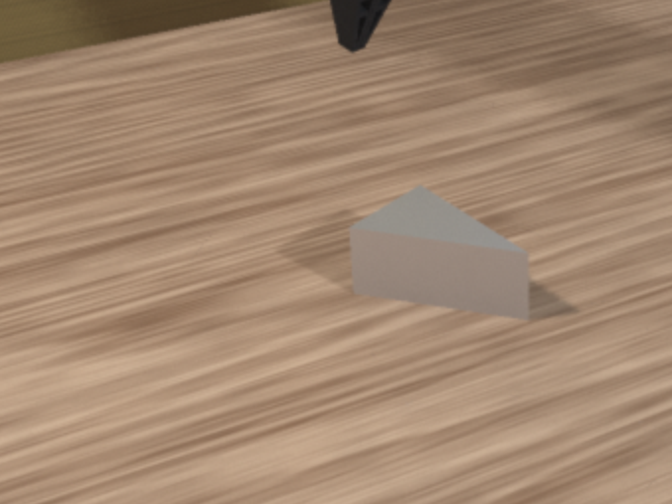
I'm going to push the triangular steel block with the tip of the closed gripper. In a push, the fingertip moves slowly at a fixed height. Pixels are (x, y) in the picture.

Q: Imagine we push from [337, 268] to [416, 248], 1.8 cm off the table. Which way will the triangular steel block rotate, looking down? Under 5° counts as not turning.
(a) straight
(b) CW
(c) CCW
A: b
